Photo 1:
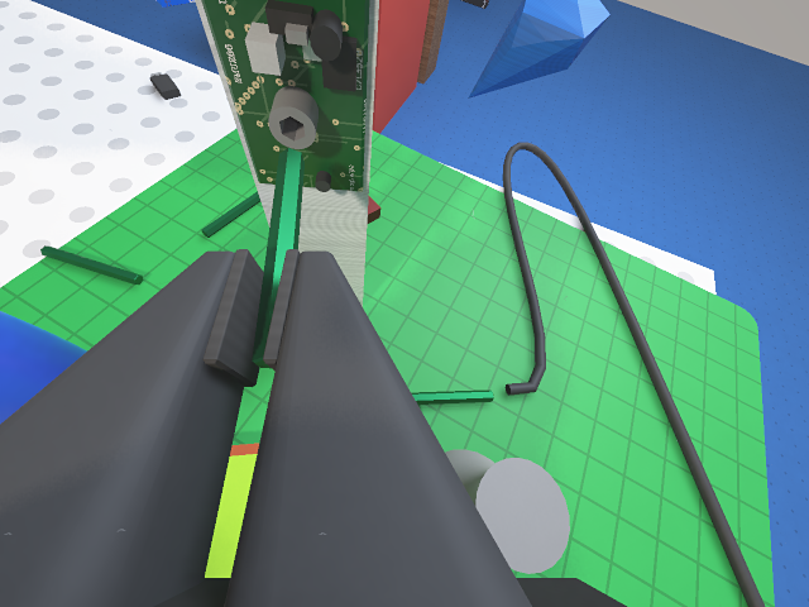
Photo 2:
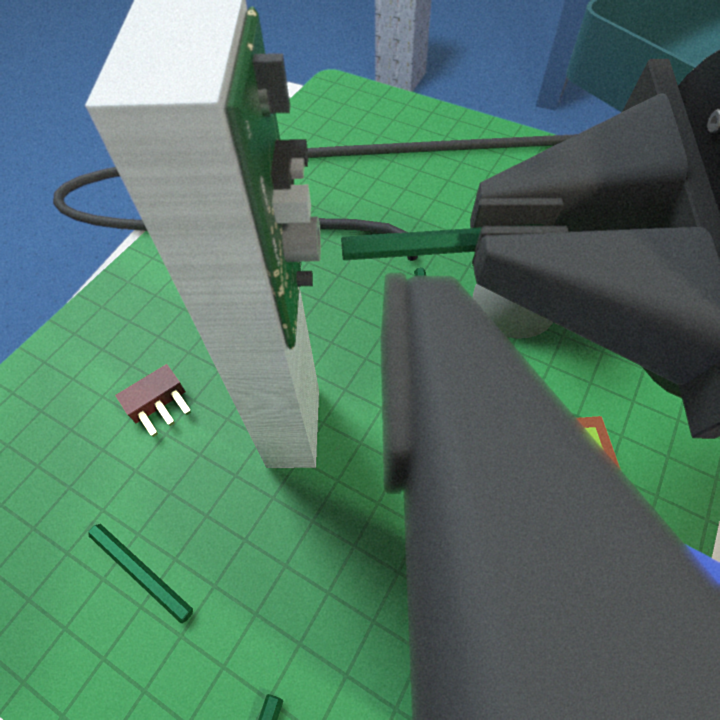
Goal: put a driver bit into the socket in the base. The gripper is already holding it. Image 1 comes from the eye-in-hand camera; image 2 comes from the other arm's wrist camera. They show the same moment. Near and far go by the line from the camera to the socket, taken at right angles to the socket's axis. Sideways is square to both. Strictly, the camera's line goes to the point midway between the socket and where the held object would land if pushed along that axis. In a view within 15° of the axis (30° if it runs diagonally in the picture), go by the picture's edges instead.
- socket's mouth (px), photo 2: [318, 239]
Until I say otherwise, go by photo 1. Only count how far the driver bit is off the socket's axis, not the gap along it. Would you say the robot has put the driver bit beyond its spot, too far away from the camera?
Yes
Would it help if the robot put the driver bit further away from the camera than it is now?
No
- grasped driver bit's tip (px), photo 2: [341, 248]
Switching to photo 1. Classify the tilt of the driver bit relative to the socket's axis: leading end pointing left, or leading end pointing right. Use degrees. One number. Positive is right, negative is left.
-3
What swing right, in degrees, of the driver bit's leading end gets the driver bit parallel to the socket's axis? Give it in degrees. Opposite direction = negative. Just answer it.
+3
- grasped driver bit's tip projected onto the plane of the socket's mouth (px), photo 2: [320, 249]
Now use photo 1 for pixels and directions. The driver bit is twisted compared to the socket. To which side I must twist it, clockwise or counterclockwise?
Clockwise
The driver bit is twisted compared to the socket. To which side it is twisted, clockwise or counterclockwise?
Counterclockwise
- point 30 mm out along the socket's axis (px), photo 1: [272, 224]
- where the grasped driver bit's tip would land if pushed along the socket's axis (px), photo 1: [295, 142]
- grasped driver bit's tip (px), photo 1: [292, 157]
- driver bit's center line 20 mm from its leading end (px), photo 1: [285, 220]
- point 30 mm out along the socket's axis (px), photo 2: [439, 236]
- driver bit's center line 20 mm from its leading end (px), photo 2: [420, 243]
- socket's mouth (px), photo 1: [292, 129]
